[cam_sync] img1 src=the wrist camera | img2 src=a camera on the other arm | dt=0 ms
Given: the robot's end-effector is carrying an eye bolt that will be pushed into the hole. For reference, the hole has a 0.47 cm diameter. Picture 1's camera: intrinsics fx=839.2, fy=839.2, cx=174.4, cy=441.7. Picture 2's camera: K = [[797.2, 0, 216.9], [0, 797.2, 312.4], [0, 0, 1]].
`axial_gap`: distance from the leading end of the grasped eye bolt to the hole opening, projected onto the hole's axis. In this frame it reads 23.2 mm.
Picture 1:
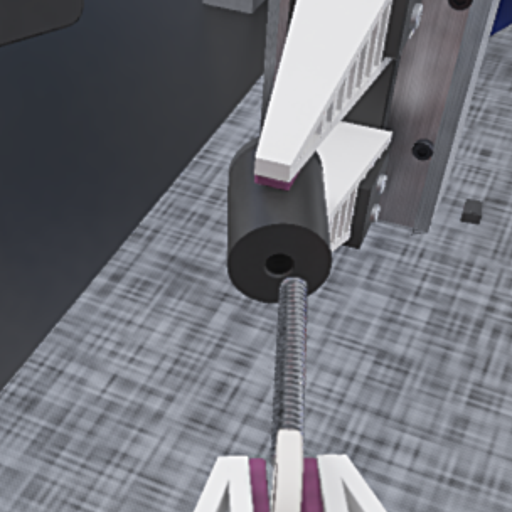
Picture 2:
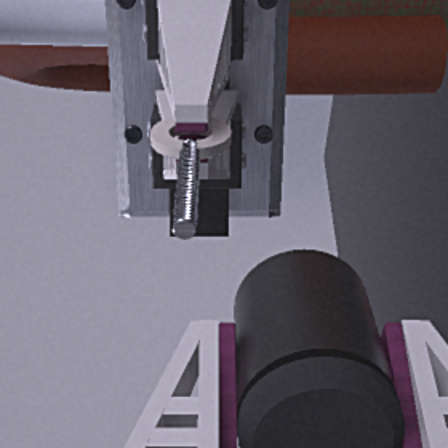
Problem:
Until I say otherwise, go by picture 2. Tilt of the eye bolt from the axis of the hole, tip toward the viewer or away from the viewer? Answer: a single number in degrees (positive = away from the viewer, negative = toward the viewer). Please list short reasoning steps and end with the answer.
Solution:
Tip at (184, 229)
30 mm back along its center line: (190, 148)
If it were straight, that would be at (189, 158)
The difference has a component of 10.0 px toward the viewer
At about 5.01 px/mm, that's 10.0 / 5.01 = 2.0 mm
Its back end leans asin(2.0 / 30) = 4° that way, so its tip points away from the viewer
Answer: 4
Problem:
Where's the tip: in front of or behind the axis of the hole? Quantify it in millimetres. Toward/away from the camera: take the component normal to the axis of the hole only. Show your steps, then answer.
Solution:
Picture 2: tip at (184, 229), hole at (300, 308)
Picture 1: tip at (293, 287), hole at (279, 265)
Let g be the gap along the axis, d the offset away from picture 2's camera, and s the offset to the right in picture 2
s ≈ -16.4 mm
In picture 2 it looks 15.2 mm out along the axis: 0.54 g - 0.83 d - 0.12 s = 15.2
In picture 1 it looks 3.1 mm out along the axis: 0.66 g + 0.12 d + 0.74 s = 3.1
Solving: g = 23.2 mm, d = -0.8 mm
Answer: in front, 0.8 mm
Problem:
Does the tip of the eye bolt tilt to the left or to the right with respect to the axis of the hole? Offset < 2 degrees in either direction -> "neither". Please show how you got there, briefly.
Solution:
Tip at (184, 229)
30 mm back along its center line: (190, 148)
If it were straight, that would be at (189, 158)
The difference has a component of 1.0 px to the right
At about 5.26 px/mm, that's 1.0 / 5.26 = 0.2 mm
Its back end leans asin(0.2 / 30) = 0° that way
Answer: neither
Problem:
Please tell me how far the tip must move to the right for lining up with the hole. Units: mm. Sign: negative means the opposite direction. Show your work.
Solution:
Tip at (184, 229), hole at (300, 308)
Gap along the axis ≈ 23.2 mm
Pushed straight in, it lands at (178, 308)
Its miss has a component of 121.9 px to the left
Scale that way ≈ 7.45 px/mm
Offset = 121.9 / 7.45 = 16.4 mm
Answer: 16.4
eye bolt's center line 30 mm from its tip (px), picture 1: (286, 462)
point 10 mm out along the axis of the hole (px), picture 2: (294, 271)
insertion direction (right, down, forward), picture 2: [0.00, 0.54, -0.84]
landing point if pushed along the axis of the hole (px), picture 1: (287, 184)
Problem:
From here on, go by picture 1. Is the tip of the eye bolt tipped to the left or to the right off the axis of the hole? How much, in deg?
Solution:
right, 4 degrees
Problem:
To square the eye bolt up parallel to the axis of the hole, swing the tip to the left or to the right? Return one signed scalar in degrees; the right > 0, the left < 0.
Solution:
-4
